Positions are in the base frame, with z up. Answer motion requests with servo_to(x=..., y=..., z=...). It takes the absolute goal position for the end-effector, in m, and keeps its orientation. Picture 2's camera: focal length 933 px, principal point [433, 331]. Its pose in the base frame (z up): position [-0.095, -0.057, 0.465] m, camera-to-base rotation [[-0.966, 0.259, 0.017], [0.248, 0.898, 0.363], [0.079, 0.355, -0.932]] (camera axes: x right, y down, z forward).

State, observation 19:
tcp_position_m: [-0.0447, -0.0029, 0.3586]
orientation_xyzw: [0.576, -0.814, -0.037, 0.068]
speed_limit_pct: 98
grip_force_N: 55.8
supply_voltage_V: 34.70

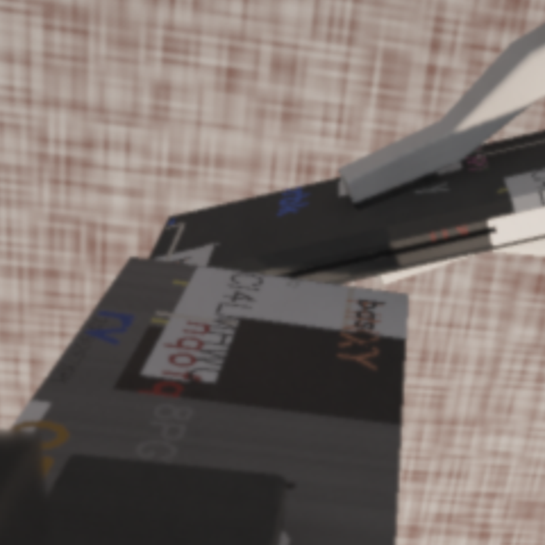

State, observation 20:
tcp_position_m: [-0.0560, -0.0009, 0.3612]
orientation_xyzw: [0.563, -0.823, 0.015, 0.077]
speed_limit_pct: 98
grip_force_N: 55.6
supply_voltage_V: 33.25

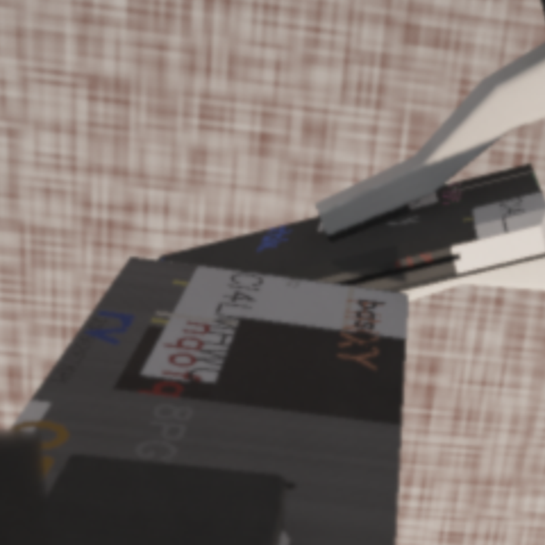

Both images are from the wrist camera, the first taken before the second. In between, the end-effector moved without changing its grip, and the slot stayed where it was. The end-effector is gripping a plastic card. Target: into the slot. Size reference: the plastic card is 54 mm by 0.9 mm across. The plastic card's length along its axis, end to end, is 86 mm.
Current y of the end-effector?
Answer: -0.0009

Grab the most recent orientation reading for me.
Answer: [0.563, -0.823, 0.015, 0.077]

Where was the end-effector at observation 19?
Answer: [-0.0447, -0.0029, 0.3586]
